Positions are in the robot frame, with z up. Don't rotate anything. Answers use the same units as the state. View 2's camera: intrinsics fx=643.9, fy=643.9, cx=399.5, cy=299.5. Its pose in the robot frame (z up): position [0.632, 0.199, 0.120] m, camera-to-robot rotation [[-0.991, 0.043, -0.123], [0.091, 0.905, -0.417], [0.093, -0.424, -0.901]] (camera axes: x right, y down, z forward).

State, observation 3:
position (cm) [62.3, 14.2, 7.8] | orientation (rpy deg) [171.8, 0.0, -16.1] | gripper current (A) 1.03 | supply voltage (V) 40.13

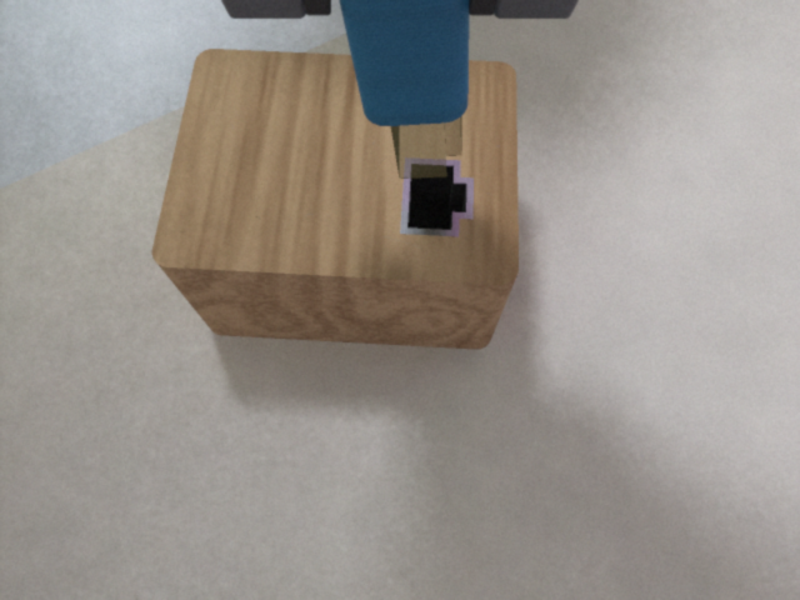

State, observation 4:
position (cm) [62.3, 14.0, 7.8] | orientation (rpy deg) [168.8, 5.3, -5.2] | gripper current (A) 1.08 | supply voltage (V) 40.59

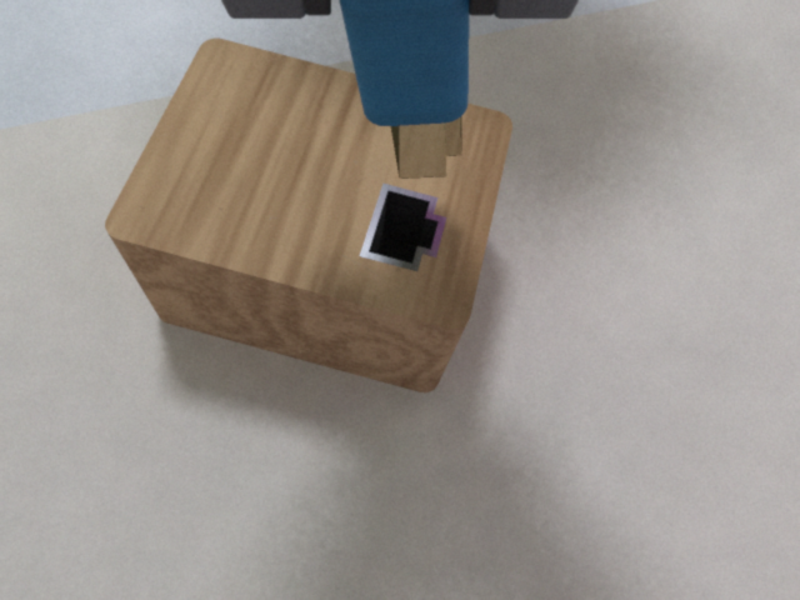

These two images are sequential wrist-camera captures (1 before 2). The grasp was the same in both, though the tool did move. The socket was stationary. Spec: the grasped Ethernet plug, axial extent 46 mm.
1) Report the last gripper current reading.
1.08 A
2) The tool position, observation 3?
[62.3, 14.2, 7.8]
